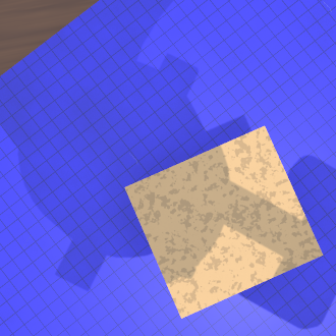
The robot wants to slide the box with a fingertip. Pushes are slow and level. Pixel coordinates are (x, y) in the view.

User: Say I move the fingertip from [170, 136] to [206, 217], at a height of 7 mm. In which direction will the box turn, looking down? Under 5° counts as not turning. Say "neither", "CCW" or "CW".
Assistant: CCW
